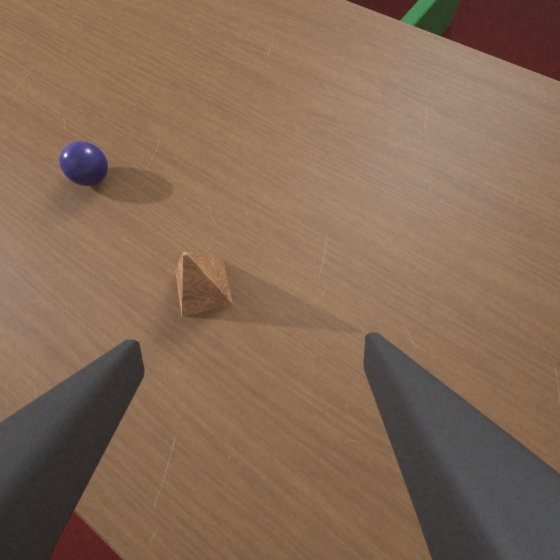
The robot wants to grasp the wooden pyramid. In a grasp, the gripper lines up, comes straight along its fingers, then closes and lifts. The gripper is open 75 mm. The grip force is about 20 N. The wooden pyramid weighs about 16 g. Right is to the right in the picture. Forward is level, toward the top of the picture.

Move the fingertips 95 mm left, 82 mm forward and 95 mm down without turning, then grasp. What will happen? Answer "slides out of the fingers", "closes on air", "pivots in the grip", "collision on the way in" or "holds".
collision on the way in

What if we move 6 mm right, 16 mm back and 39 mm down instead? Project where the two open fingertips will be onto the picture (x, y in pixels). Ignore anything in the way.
(185, 414) and (363, 409)
